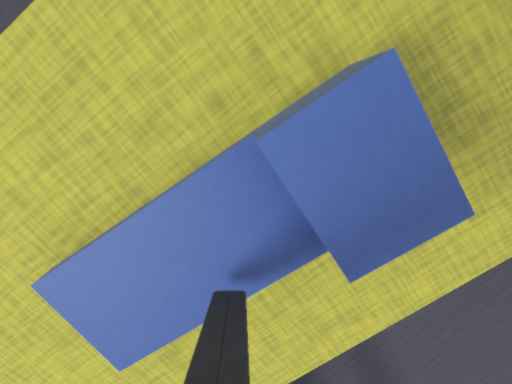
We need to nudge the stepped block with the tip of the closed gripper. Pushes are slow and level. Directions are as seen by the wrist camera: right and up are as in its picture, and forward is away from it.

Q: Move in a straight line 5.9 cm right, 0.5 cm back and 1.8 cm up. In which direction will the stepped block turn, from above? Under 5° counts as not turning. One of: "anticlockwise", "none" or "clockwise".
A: none

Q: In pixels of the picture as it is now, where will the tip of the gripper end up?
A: [376, 253]

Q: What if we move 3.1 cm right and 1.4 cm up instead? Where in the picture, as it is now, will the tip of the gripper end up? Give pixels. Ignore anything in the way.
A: [303, 261]
